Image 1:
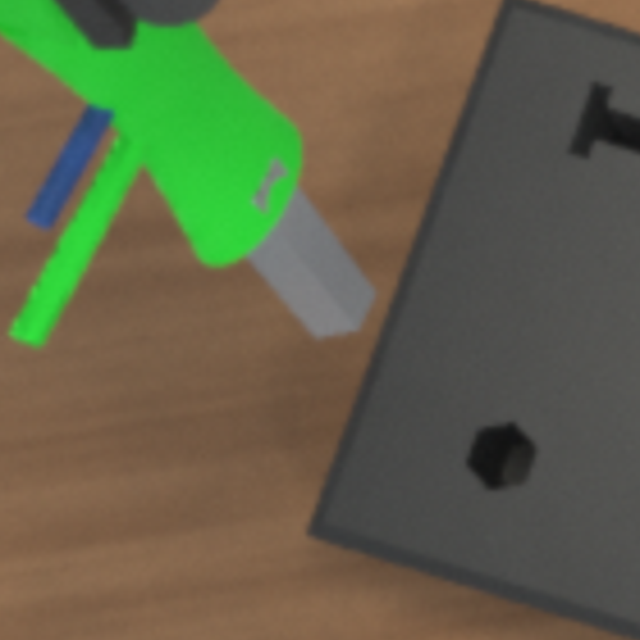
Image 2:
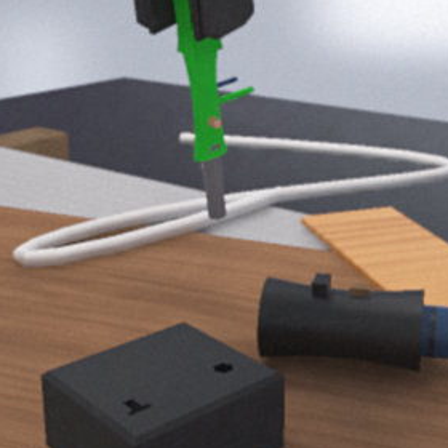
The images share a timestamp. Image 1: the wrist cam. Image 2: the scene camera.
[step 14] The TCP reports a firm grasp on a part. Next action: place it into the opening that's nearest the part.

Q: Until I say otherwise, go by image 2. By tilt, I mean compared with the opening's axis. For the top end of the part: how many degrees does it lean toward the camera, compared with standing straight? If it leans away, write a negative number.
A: +12°

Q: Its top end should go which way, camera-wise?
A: Away from the camera.

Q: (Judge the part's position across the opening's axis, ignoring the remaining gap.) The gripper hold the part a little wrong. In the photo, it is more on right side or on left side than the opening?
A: Left side

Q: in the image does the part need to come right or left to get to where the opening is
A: right

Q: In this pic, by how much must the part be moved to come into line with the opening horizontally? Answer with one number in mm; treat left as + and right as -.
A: -1.2 mm

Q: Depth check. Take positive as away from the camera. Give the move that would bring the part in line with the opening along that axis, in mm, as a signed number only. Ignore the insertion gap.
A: +5.8

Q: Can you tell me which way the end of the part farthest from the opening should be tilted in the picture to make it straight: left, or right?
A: Right

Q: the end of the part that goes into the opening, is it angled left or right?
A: right

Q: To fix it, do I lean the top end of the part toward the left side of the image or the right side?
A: Right side
